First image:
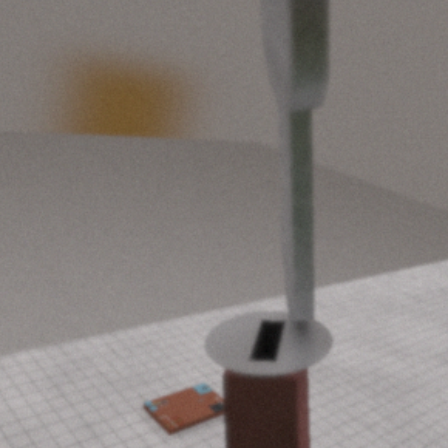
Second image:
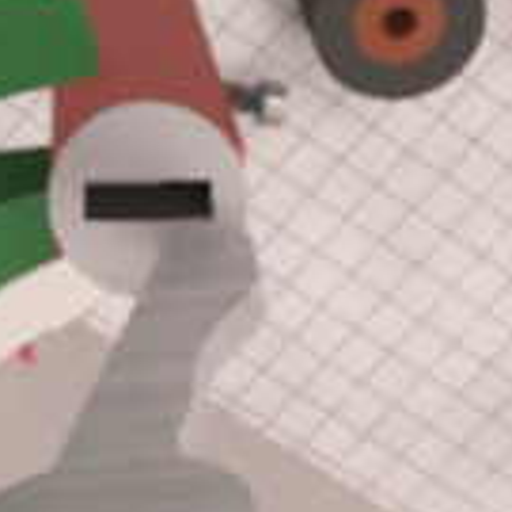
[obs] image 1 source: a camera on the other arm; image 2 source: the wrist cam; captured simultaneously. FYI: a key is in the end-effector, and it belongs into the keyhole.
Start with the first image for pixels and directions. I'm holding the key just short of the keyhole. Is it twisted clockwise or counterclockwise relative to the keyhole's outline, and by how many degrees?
Counterclockwise, 16 degrees.

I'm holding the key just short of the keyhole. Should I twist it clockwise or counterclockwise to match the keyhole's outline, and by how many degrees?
Clockwise, 16 degrees.

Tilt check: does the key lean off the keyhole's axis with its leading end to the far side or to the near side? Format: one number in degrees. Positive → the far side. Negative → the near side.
18

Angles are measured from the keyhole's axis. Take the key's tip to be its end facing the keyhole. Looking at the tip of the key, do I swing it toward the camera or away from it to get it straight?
Toward

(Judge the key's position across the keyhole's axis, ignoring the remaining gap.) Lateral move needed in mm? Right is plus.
-4 mm

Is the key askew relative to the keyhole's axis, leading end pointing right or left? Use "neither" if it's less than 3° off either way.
neither

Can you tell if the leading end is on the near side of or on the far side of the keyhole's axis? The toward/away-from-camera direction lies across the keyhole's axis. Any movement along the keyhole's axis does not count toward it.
Far side

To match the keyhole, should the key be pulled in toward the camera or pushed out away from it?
Pulled in

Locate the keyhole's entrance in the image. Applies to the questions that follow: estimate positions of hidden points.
[268, 339]

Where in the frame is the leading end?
[297, 312]

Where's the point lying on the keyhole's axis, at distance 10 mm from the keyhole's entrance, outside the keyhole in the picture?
[265, 257]

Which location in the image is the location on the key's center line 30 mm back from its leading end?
[291, 91]

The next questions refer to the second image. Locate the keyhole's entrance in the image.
[148, 200]

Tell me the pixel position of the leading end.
[229, 242]

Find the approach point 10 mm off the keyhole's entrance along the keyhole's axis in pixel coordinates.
[158, 263]

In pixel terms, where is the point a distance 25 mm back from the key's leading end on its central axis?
[146, 442]

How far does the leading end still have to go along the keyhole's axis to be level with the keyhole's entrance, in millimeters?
1 mm

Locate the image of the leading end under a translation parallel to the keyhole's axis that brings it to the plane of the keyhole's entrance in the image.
[228, 238]

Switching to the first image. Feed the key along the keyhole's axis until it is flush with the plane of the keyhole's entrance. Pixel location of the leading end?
[298, 317]
